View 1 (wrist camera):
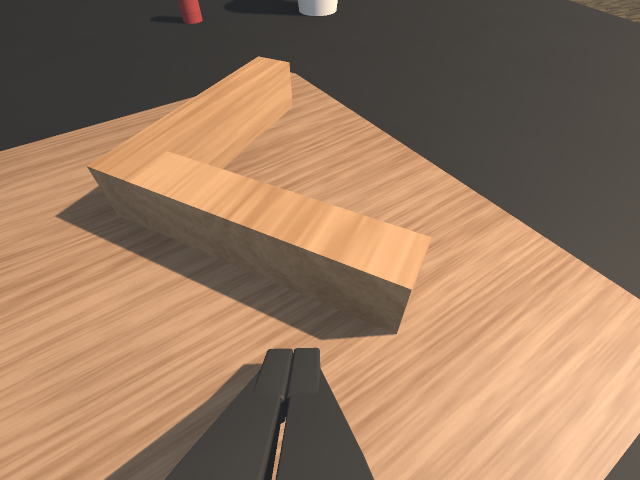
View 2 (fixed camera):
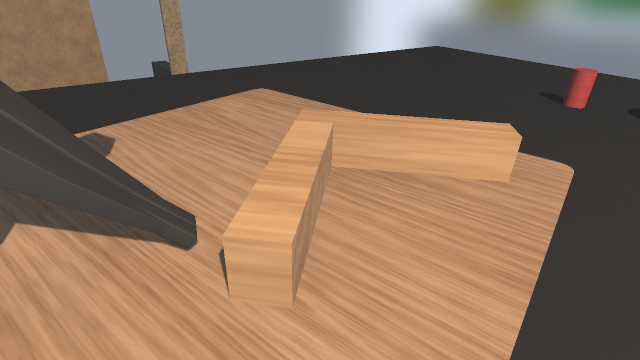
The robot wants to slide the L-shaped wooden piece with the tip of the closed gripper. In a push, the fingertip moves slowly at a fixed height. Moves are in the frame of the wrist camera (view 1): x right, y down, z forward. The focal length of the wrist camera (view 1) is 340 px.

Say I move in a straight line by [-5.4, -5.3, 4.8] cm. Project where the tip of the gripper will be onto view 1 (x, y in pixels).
[195, 219]

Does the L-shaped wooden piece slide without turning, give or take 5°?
Yes

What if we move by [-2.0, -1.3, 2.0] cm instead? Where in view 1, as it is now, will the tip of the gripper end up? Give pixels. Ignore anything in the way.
[250, 311]

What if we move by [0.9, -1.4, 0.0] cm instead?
[319, 321]

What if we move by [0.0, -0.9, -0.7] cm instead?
[292, 340]
